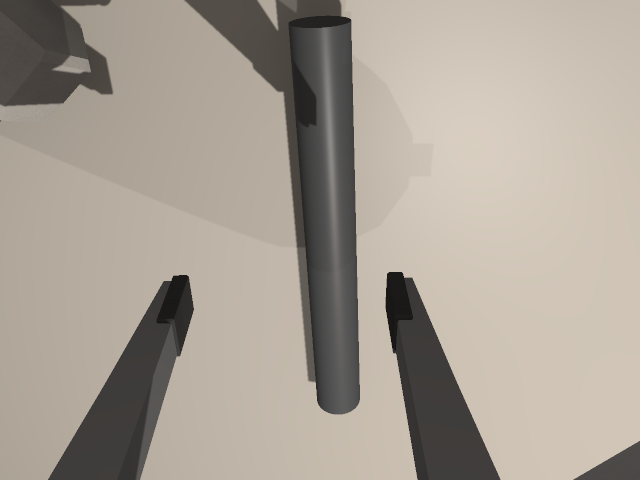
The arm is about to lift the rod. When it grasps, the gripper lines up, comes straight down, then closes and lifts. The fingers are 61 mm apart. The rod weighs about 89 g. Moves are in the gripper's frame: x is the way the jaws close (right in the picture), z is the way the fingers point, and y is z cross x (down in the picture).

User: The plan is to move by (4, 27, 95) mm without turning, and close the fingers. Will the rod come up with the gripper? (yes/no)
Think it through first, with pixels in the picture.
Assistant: Open fingertips: (243, 221) and (371, 219)
Their height above the table: 9 mm
Way in: clear.
The fingers overlap it by 16 mm from their tips.
Width at the pads: 25 mm
Once gripped, the pads press on it head-on.
Weight: about 89 g
Center of mass: (330, 245), 12 mm horizontally from the middle of where it's gripped
The pads can hold that.
Answer: yes
